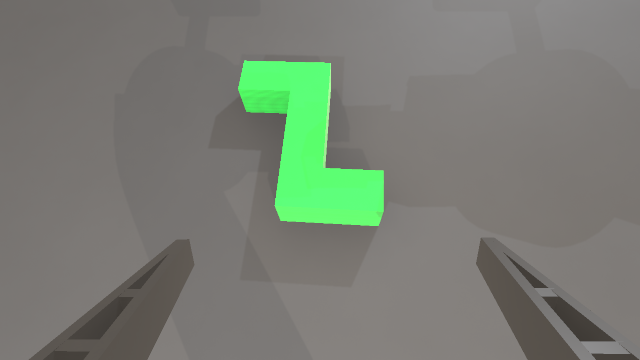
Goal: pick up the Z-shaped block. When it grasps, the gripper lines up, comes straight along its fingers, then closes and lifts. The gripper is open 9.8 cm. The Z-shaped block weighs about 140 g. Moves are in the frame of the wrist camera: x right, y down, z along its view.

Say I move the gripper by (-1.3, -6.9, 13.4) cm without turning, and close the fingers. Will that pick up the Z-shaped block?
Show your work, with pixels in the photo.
Open fingertips: (240, 119) and (376, 116)
Their height above the table: 2.3 cm
Way in: clear.
The fingers overlap it by 1.4 cm from their tips.
Width at the pads: 2.8 cm
Once gripped, the pads press on it head-on.
Weight: about 140 g
Center of mass: (306, 138)
The pads can hold that.
Answer: Yes.

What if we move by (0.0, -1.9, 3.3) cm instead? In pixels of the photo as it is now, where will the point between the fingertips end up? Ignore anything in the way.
(330, 192)

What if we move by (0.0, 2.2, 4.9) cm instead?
(329, 275)

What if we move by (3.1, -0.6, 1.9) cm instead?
(409, 226)

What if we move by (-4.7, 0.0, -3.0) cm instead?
(155, 275)
